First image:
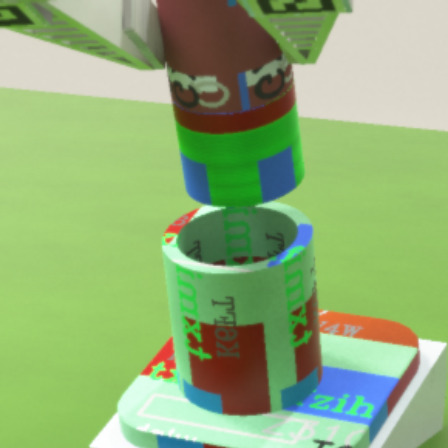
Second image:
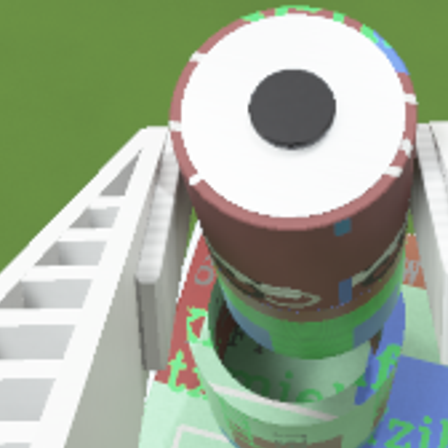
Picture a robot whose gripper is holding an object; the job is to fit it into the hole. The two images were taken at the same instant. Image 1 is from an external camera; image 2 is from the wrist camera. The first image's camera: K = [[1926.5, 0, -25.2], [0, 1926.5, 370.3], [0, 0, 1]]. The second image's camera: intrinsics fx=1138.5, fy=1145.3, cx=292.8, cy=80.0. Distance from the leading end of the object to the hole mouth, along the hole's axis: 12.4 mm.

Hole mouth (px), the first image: (236, 235)
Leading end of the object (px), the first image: (245, 180)
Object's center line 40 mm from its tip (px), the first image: (221, 9)
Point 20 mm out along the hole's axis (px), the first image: (229, 154)
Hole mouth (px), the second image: (295, 313)
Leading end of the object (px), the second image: (311, 269)
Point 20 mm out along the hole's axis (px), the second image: (294, 268)
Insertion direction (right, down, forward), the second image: [0.01, 0.48, 0.88]
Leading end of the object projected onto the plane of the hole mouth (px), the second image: (311, 296)
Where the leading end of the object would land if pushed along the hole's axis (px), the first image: (249, 229)
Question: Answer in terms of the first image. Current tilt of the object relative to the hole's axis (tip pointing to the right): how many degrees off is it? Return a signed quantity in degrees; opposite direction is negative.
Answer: 2
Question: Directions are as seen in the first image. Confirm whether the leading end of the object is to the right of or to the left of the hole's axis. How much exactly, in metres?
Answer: Right, 0.0029 m
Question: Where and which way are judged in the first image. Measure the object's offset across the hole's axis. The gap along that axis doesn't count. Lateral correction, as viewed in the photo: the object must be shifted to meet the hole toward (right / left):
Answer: Left
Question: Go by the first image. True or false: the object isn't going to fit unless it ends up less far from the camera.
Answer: True
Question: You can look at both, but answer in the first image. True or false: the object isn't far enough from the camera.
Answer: False
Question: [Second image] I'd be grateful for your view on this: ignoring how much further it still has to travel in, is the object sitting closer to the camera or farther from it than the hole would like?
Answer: farther
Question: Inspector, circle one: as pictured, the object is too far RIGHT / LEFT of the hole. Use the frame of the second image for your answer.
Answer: Right
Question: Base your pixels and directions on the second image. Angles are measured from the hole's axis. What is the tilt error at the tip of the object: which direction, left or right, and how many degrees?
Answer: Right, 2°
